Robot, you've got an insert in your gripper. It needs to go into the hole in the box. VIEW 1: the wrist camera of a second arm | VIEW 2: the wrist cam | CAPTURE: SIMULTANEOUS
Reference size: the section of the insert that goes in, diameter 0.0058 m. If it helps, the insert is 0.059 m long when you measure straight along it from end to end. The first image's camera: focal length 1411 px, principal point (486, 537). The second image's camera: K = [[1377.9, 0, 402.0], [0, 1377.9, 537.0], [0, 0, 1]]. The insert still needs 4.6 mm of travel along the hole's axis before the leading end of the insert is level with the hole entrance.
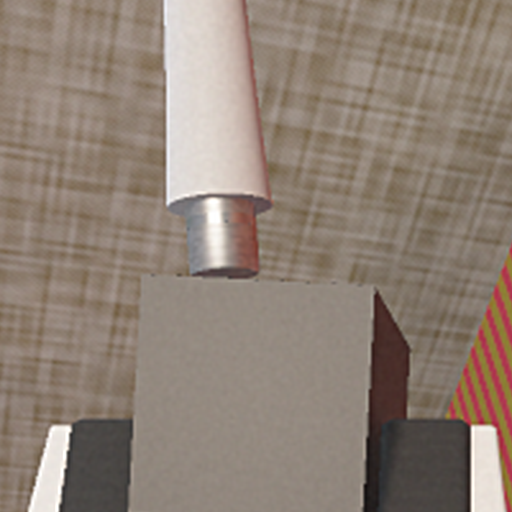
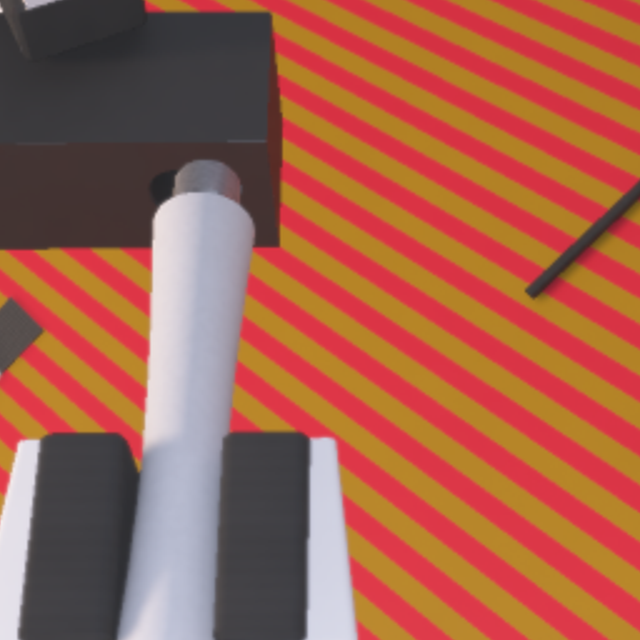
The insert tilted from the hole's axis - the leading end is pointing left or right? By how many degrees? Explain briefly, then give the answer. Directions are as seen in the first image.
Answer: Leading end at (225, 274)
20 mm back along its center line: (207, 37)
If it were straight, that would be at (238, 36)
The difference has a component of 30.6 px left
At about 12.2 px/mm, that's 30.6 / 12.2 = 2.5 mm
Its tail end leans asin(2.5 / 20) = 7° that way, so its leading end points right
So: 7° right
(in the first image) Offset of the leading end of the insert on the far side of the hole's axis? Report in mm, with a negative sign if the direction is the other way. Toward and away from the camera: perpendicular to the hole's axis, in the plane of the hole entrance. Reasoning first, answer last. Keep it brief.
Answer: The first image: leading end at (225, 274), hole at (298, 328)
The second image: leading end at (208, 183), hole at (184, 193)
Let g be the gap along the axis, d the offset away from the first image's camera, and s the offset to the right in the first image
s ≈ -6.2 mm
In the first image it looks 4.0 mm out along the axis: 0.99 g - 0.14 d = 4.0
In the second image it looks 2.1 mm across the axis (right is positive): 0.93 d + 0.36 s = 2.1
Solving: g = 4.7 mm, d = 4.7 mm
So: 4.7
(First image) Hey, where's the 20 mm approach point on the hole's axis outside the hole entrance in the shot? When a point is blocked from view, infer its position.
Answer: (312, 82)
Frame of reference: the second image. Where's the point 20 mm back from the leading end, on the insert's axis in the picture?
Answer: (193, 356)
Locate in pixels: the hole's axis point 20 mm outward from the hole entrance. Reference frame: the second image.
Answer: (171, 372)
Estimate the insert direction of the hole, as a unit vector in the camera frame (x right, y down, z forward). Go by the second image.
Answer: [-0.01, -0.90, 0.43]
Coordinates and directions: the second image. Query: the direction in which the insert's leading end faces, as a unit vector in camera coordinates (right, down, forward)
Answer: [-0.02, -0.84, 0.54]
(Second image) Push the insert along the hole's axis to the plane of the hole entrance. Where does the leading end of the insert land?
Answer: (210, 142)
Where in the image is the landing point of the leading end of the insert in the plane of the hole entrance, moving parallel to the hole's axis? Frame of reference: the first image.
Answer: (222, 330)
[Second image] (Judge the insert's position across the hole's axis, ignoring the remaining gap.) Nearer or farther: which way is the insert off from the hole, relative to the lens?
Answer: Nearer
